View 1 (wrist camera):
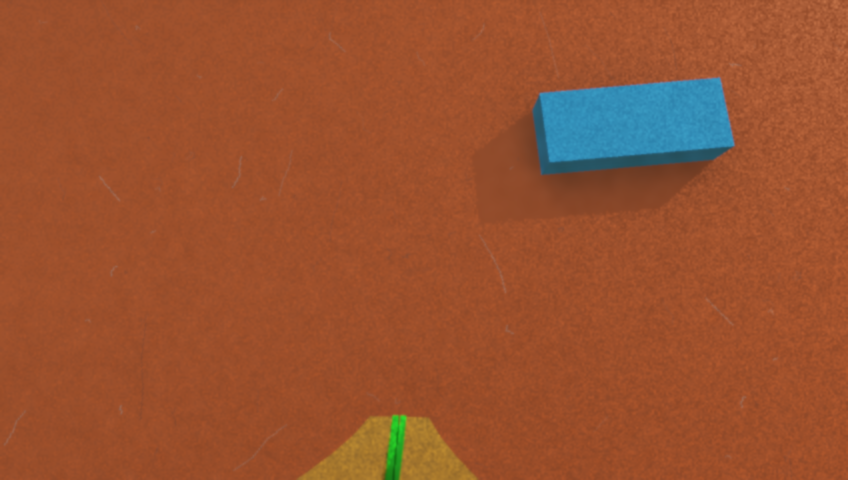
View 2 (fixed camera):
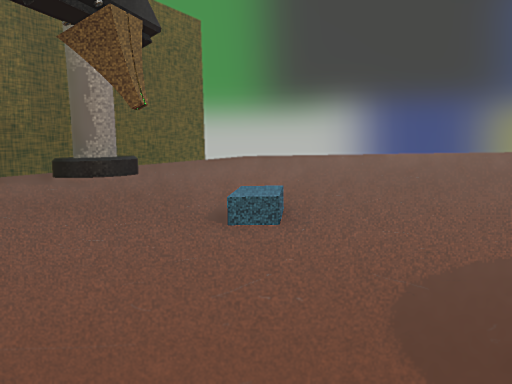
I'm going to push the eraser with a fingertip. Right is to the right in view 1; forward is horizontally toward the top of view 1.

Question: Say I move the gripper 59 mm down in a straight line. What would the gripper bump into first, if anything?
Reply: The table
